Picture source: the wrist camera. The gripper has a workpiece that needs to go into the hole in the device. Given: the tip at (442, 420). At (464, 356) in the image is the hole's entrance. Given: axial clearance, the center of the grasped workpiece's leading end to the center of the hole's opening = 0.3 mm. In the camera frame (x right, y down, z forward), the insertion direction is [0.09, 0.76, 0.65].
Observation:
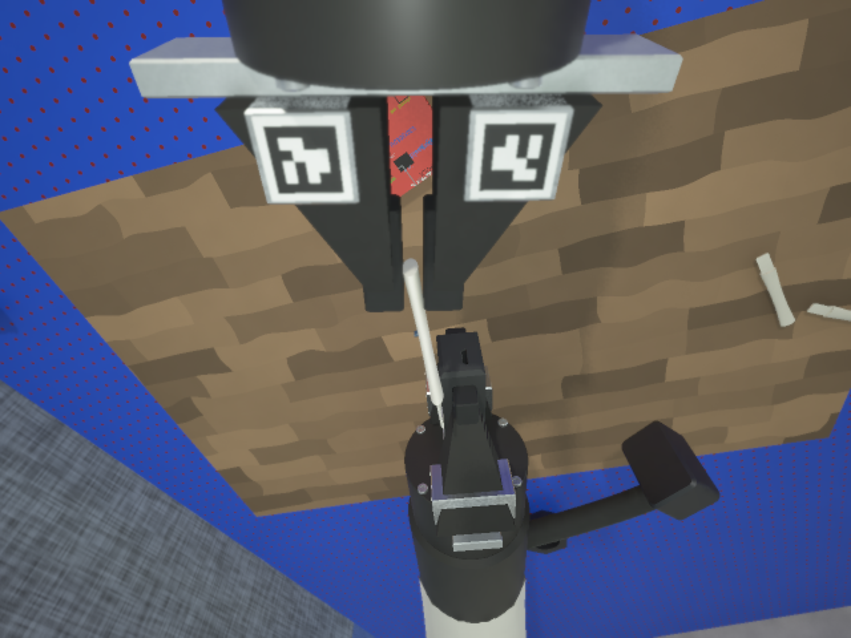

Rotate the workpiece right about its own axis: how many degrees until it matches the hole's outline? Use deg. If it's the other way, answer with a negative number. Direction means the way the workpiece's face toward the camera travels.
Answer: +1
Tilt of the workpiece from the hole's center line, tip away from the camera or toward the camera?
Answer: toward
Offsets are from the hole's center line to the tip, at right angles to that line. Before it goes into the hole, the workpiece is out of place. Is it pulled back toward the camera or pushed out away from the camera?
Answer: Pulled back
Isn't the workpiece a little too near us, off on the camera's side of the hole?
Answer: Yes
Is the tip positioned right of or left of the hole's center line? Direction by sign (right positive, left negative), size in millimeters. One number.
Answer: -9
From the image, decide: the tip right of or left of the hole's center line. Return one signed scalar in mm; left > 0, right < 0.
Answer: +9
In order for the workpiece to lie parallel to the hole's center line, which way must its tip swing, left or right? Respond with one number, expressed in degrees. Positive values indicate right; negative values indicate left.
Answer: -4
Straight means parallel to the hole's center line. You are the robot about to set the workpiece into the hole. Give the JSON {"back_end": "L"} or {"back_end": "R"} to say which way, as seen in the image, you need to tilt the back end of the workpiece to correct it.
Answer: {"back_end": "R"}
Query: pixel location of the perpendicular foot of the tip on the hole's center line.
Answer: (464, 356)
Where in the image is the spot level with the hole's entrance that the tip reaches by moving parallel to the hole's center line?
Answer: (442, 421)
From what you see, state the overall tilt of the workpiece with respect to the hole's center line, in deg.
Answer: 5 degrees
